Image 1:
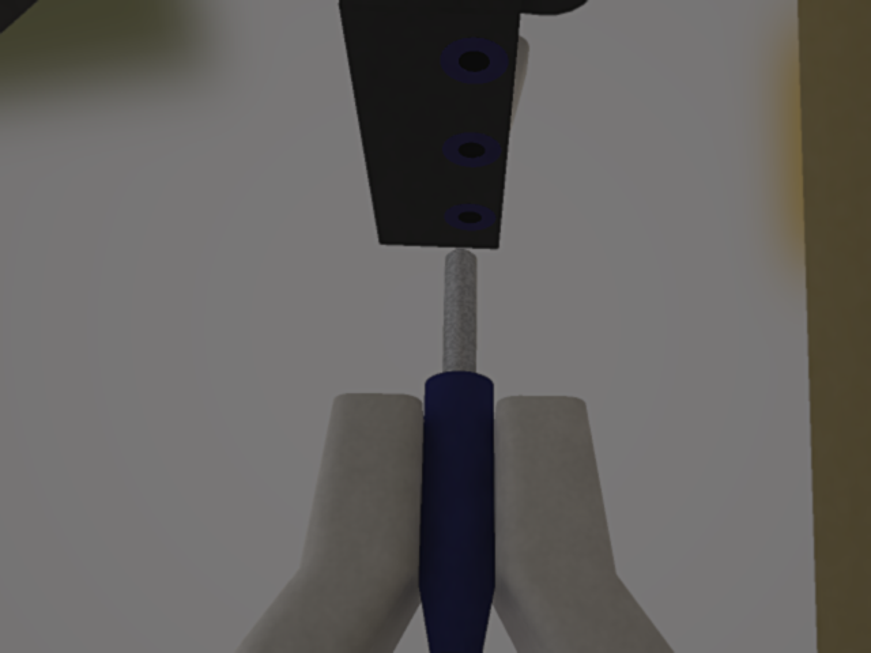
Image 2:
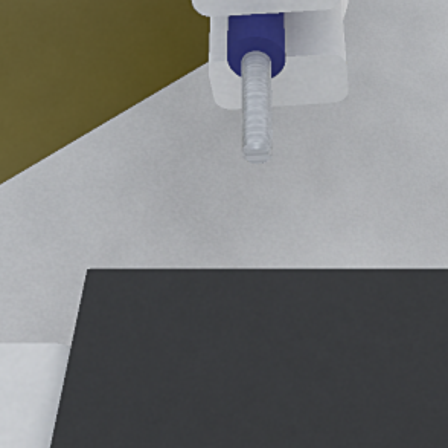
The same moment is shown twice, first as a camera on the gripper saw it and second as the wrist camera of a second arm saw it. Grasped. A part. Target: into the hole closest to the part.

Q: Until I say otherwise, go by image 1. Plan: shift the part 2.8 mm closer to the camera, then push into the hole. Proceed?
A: No. Swing the part's tail end 5° farther from the camera, pivoting on its tip. Then make that move, and slide it straight in.
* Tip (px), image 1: [460, 255]
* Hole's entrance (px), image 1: [474, 61]
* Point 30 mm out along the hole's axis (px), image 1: [464, 257]
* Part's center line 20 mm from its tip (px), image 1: [459, 401]
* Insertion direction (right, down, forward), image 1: [0.06, -0.92, 0.40]
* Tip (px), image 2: [257, 156]
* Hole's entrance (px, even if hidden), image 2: [212, 351]
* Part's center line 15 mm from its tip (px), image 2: [256, 74]
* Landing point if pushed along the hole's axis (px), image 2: [236, 349]
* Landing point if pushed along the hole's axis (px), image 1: [470, 75]
